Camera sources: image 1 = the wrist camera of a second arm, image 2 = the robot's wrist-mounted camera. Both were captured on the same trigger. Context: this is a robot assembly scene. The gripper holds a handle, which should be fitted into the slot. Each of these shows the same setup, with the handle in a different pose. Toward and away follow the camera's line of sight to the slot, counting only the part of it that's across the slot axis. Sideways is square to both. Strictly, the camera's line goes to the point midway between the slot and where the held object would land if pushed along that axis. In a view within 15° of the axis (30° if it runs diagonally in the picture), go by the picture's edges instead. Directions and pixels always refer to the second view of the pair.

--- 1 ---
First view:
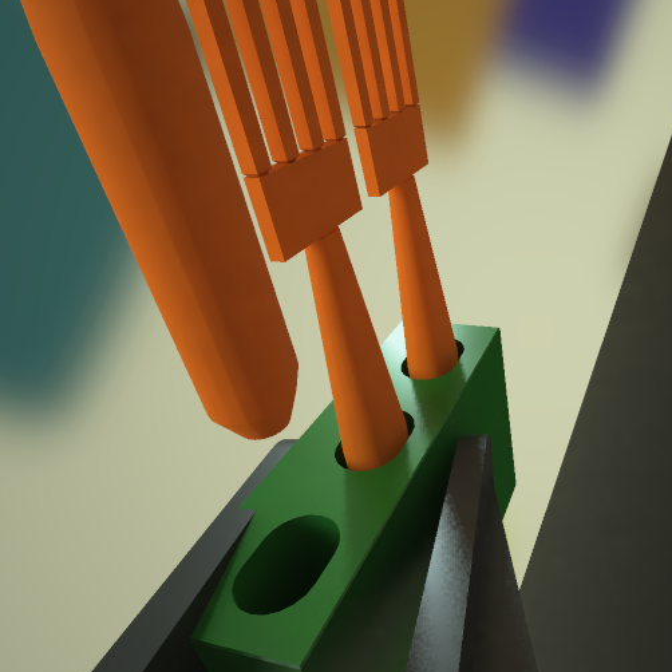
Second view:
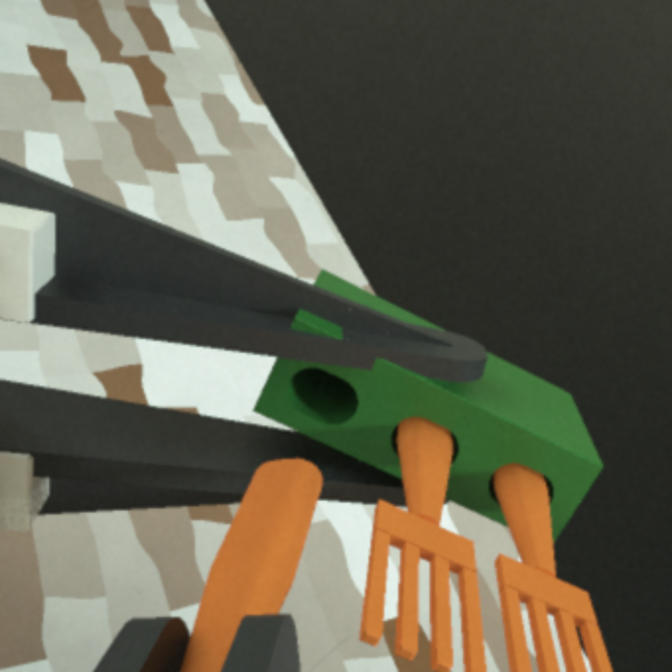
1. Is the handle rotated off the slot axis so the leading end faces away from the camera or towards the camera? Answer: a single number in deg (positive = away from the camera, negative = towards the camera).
-0.9

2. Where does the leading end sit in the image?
[292, 470]

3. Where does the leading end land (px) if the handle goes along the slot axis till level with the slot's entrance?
[309, 419]

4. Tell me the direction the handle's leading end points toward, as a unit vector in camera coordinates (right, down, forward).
[0.00, -0.42, 0.91]

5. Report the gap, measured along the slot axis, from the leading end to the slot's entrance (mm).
25.4

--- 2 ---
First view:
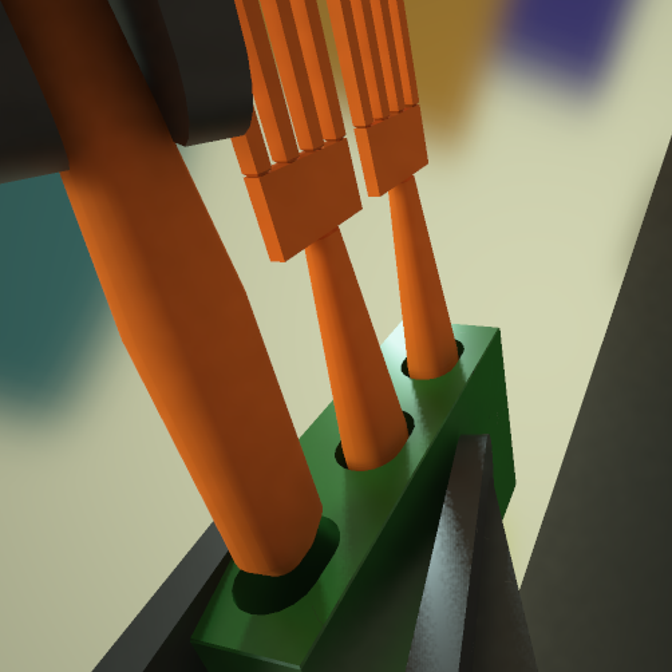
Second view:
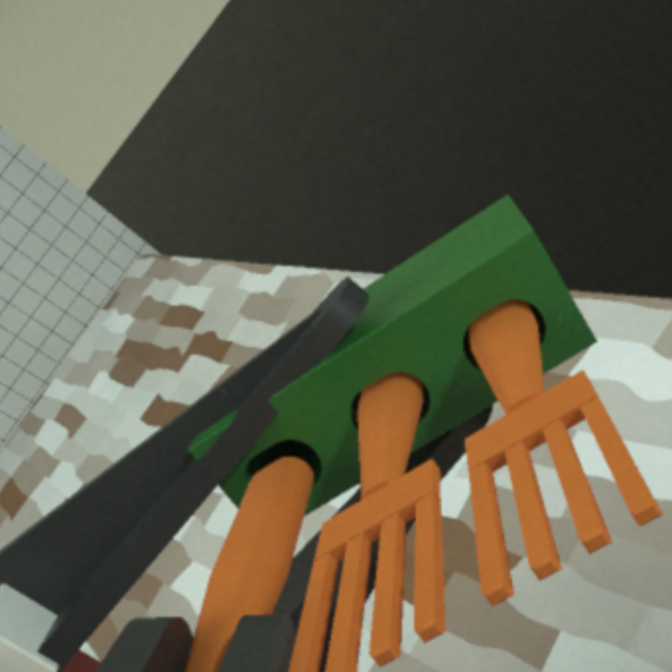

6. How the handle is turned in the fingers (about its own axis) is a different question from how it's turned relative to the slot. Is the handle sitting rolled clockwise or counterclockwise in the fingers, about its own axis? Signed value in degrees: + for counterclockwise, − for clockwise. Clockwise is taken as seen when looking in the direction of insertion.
31.5

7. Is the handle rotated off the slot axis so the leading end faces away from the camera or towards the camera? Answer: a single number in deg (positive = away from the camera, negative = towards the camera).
0.1

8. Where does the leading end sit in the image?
[284, 473]

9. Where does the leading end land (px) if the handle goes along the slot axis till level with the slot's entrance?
[285, 471]

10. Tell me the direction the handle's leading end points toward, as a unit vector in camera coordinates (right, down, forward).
[-0.03, -0.41, 0.91]

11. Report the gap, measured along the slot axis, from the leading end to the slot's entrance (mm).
1.1

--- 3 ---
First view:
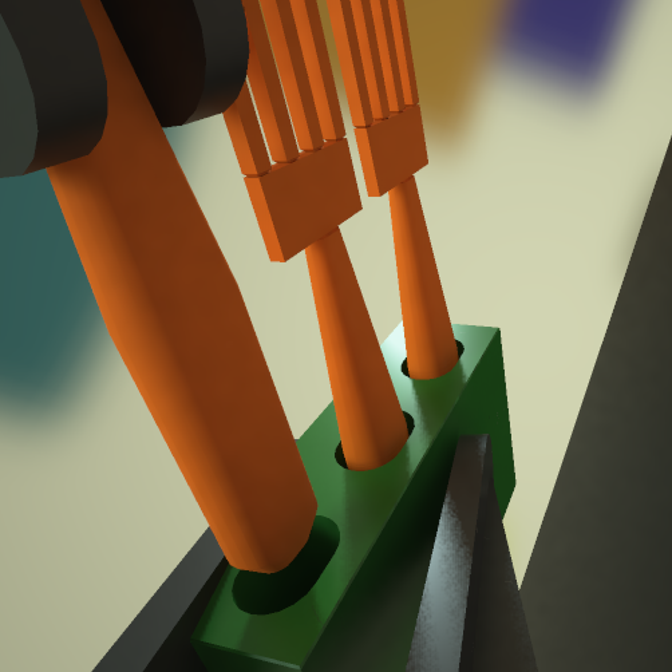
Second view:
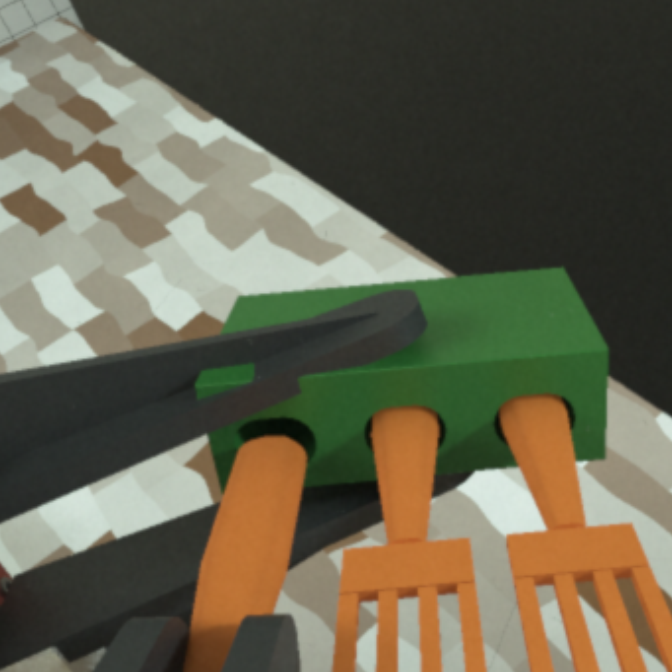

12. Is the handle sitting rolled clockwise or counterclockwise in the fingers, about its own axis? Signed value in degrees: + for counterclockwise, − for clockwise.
-0.1

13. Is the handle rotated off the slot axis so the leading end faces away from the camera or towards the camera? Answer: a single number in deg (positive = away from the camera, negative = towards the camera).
0.0

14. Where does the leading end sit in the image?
[274, 448]

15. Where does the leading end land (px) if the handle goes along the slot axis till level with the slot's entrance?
[276, 442]

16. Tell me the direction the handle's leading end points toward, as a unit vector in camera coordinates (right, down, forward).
[-0.06, -0.50, 0.86]

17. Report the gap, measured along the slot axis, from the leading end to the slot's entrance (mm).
2.0

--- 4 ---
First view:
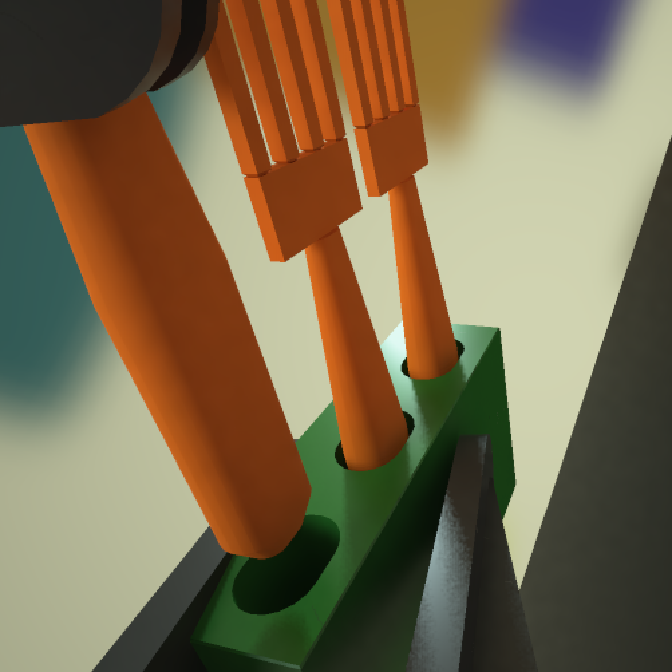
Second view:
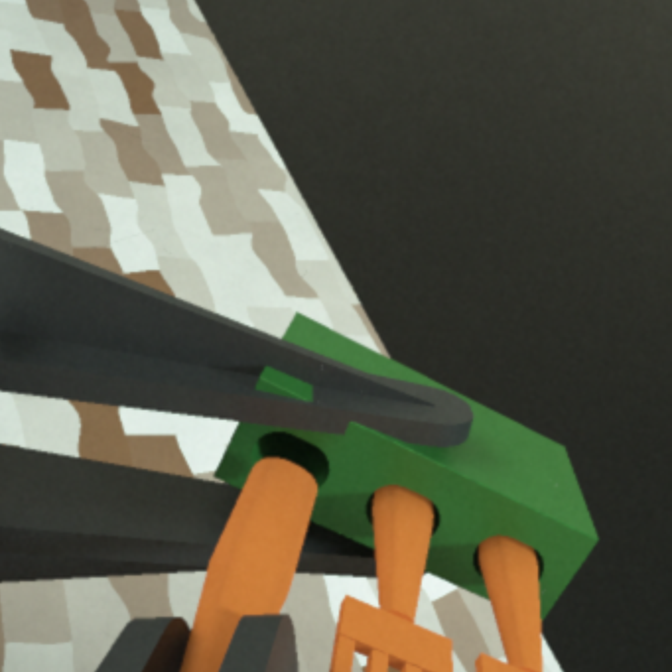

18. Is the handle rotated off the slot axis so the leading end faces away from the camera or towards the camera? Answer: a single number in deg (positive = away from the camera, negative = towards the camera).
0.0

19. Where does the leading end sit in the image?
[287, 473]

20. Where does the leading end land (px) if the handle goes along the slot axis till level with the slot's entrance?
[291, 462]

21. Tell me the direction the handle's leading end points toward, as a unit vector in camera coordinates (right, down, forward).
[-0.02, -0.41, 0.91]

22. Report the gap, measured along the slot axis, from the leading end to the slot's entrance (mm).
5.0

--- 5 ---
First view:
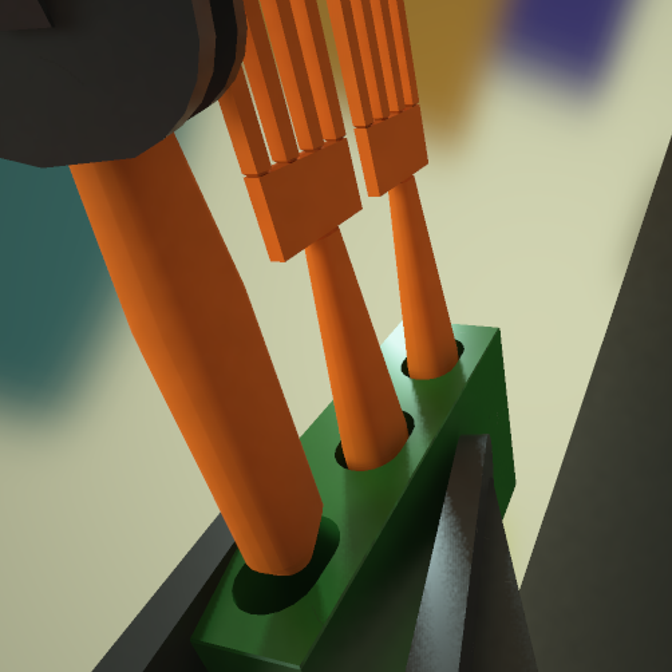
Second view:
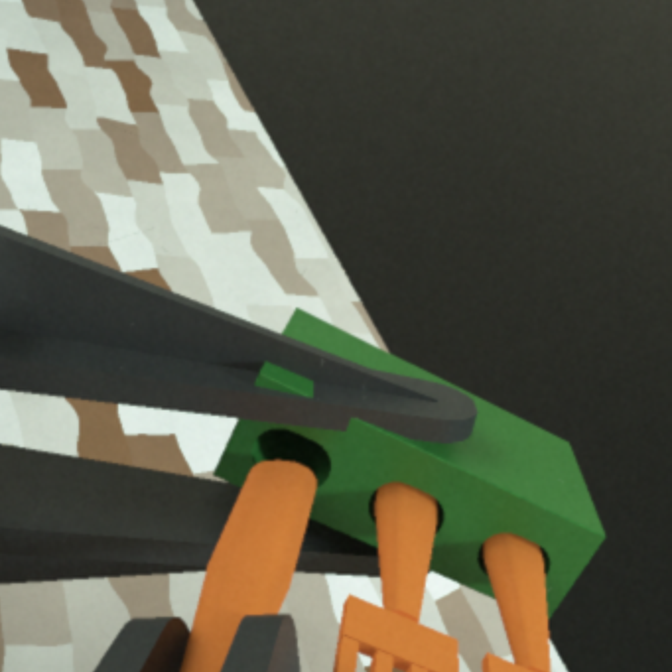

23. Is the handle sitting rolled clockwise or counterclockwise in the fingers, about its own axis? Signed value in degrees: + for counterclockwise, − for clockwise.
-8.4

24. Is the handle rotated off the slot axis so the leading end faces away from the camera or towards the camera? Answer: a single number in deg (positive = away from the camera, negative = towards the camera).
0.0

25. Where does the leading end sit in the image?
[285, 473]

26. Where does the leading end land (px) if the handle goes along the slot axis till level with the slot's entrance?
[287, 467]

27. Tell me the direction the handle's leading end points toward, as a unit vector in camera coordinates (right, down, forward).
[-0.03, -0.41, 0.91]

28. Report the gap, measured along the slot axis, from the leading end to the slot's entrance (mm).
2.5
